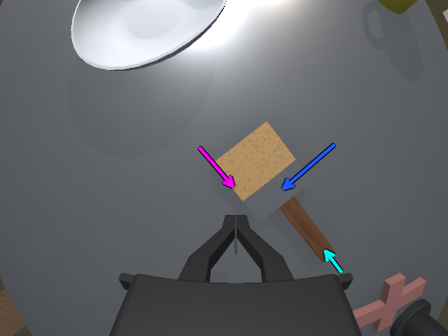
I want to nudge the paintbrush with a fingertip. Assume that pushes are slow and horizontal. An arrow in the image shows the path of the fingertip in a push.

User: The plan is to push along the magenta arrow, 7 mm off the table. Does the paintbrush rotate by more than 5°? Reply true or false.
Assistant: true
